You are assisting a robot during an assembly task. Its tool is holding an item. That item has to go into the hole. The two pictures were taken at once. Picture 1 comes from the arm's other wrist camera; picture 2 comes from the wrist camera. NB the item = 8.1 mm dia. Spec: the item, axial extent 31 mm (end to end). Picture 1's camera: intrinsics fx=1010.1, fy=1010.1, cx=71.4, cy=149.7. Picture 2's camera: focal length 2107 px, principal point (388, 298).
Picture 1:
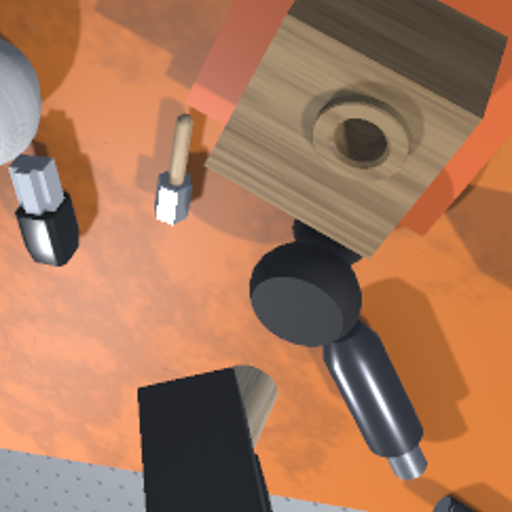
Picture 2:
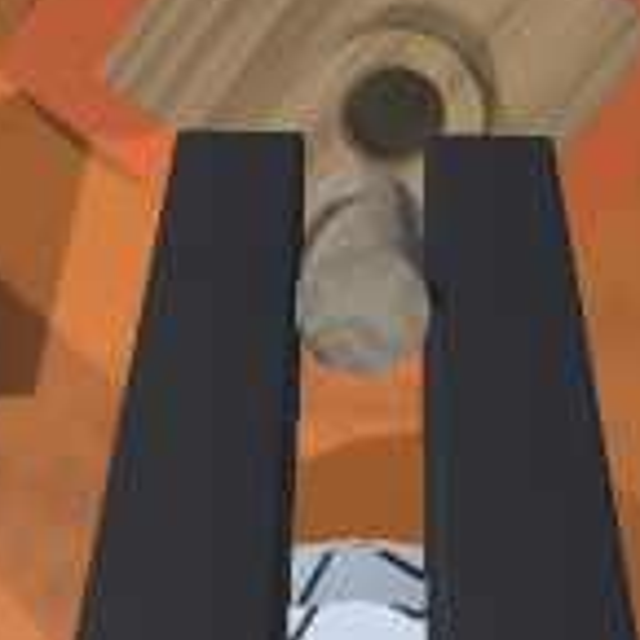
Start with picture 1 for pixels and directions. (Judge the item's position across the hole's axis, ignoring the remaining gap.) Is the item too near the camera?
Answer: No

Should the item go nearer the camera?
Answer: Yes
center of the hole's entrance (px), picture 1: (358, 143)
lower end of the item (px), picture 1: (251, 384)
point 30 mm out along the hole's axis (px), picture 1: (313, 243)
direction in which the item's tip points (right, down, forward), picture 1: [0.46, -0.54, 0.70]
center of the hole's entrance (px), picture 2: (396, 116)
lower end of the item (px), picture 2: (363, 219)
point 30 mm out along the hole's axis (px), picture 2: (388, 158)
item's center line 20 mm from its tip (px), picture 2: (362, 273)
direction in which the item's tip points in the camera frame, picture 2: [-0.01, -0.21, 0.98]
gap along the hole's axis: 0.0623 m
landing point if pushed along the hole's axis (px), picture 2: (388, 115)
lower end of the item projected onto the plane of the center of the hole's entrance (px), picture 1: (358, 146)

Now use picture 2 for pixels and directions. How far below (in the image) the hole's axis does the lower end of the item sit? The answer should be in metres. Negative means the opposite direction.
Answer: -0.0001
